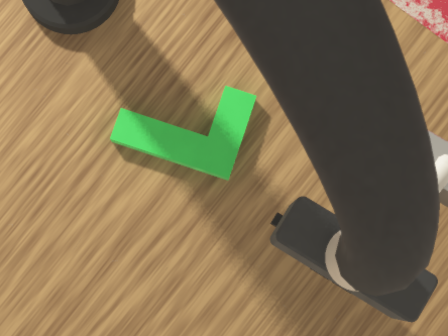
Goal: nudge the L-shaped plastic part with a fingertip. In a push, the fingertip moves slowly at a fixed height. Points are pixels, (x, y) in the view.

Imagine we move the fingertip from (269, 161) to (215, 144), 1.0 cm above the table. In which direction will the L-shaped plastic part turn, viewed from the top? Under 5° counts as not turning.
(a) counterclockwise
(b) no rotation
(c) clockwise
b
